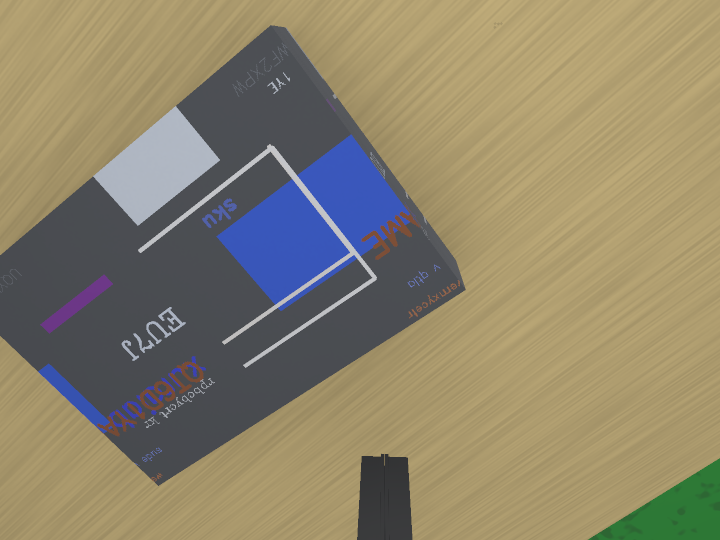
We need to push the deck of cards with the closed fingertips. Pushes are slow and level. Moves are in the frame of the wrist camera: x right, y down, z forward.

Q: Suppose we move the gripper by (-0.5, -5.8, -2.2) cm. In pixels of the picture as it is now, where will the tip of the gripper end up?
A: (367, 252)

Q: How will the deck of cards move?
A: It slides, and turns counterclockwise by about 25° (seen from above).
